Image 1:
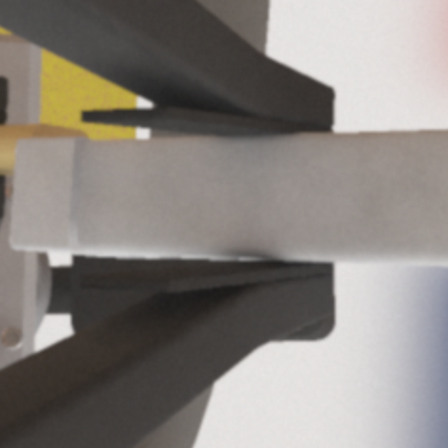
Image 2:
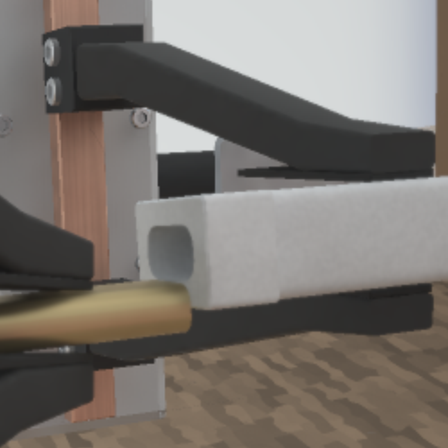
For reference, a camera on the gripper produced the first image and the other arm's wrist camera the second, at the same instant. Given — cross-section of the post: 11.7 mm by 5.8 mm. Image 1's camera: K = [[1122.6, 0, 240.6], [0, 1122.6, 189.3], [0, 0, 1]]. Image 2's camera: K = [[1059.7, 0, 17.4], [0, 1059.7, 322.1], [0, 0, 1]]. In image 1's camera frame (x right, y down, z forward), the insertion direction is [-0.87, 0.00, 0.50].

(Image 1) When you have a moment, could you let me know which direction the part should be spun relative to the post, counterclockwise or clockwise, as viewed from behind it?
Counterclockwise

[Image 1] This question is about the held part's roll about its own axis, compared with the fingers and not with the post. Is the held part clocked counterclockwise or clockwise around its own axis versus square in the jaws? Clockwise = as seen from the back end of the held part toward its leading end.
Clockwise

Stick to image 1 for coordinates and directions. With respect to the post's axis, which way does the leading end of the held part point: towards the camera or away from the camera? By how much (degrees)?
0°

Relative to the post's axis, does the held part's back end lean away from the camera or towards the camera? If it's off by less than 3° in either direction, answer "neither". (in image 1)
neither

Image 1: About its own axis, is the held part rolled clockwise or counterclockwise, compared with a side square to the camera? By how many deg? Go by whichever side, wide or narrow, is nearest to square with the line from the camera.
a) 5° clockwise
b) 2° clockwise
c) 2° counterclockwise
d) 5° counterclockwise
a

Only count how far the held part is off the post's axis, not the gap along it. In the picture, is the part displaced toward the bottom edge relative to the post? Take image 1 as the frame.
Yes
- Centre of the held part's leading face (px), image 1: (62, 200)
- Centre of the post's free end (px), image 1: (62, 149)
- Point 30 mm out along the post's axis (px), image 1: (274, 144)
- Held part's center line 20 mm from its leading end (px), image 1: (199, 200)
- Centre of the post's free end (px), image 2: (169, 305)
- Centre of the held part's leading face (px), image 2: (169, 252)
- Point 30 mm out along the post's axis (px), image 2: (380, 281)
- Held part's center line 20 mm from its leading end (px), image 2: (313, 239)
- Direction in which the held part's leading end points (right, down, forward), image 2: [-0.95, 0.11, -0.30]
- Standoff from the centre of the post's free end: 1 mm
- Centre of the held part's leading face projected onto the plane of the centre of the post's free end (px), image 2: (165, 253)
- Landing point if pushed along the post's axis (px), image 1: (59, 200)
